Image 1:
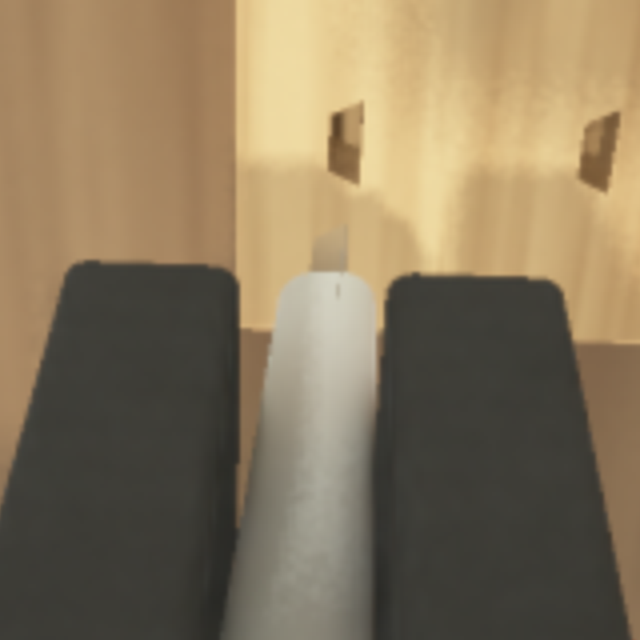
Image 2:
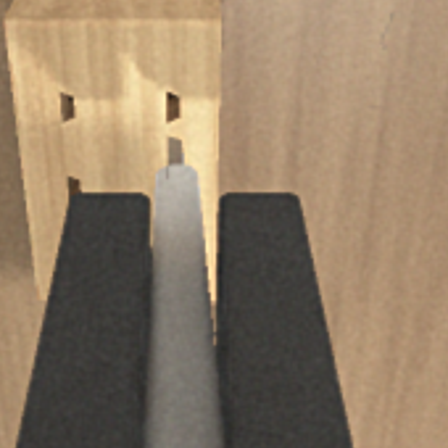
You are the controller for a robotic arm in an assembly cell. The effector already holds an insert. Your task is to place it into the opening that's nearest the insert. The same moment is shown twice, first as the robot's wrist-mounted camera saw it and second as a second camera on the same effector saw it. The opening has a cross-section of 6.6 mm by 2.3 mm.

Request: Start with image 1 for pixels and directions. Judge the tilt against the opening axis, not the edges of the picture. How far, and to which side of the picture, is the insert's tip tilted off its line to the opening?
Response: 2° to the right
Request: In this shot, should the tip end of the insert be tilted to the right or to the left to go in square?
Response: It should be tilted to the left.
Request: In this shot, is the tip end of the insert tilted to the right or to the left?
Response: It's tilted to the right.
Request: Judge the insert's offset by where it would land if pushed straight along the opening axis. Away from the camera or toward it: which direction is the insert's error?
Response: Away from the camera.
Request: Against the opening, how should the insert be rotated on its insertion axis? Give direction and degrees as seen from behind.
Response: Clockwise 6°
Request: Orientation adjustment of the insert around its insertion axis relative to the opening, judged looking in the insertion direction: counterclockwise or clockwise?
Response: clockwise
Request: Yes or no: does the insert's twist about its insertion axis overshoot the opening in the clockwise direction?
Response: No
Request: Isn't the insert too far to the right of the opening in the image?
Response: No
